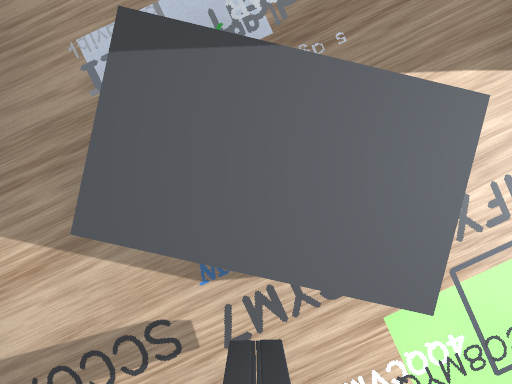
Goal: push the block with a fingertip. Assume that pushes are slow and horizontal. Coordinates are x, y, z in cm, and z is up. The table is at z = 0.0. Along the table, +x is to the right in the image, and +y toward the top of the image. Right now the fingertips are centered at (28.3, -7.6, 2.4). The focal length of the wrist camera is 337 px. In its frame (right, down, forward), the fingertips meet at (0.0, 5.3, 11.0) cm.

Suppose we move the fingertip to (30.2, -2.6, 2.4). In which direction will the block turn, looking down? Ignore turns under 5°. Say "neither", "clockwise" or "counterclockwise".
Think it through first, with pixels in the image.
The push goes from (256, 354) to (313, 201).
In the image, it goes mostly up.
The center of mass is at (273, 167).
The push's line passes right of the center of mass.
Pushing up, right of the center of mass, turns it counterclockwise.
Answer: counterclockwise
